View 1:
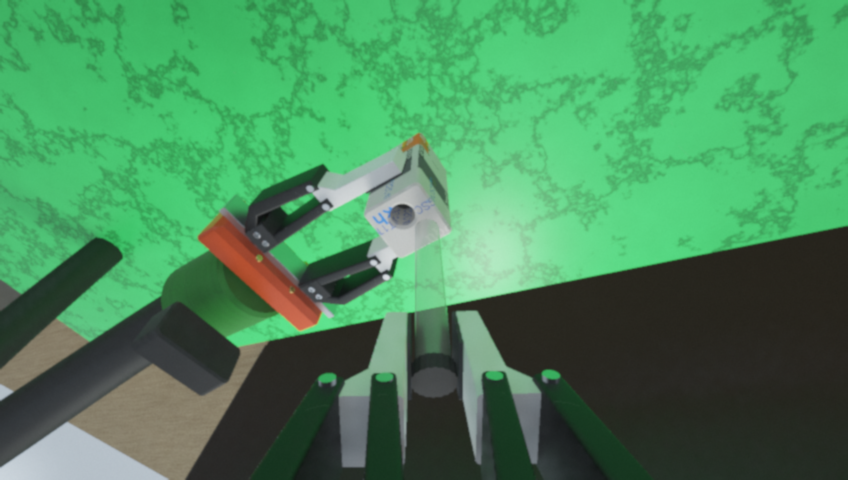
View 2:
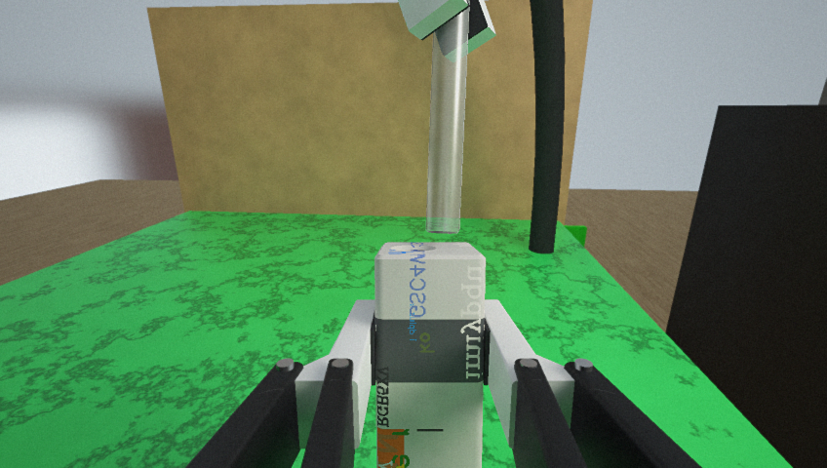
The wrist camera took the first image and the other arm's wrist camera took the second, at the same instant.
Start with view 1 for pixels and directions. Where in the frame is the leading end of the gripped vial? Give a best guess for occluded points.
(426, 228)
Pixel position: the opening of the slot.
(402, 216)
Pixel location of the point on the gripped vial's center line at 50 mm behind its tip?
(429, 287)
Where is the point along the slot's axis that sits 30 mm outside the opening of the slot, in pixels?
(399, 245)
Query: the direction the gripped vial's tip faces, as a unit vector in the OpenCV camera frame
[-0.02, -0.56, 0.83]
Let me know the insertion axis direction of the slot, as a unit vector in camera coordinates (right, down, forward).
[0.01, -0.54, 0.84]
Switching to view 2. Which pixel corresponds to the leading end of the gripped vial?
(442, 232)
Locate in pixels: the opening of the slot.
(413, 247)
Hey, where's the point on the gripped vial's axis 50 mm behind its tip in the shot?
(447, 106)
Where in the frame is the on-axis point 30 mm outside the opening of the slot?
(413, 168)
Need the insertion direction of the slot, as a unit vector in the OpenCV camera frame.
[0.00, 1.00, 0.10]
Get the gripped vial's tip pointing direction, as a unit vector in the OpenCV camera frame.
[-0.03, 1.00, 0.08]
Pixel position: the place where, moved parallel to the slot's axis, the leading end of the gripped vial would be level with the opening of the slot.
(442, 244)
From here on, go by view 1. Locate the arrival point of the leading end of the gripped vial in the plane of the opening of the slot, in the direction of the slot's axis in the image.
(427, 224)
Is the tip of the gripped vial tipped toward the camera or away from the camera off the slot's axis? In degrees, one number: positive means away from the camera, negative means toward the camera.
-1
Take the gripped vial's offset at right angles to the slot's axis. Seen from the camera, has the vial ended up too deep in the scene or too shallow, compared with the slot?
Too deep
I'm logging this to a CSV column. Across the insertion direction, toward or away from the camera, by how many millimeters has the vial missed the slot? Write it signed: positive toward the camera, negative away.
-4.2
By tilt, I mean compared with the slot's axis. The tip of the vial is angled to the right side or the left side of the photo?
It is angled to the left side.
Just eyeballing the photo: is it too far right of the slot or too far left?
It's too far right.
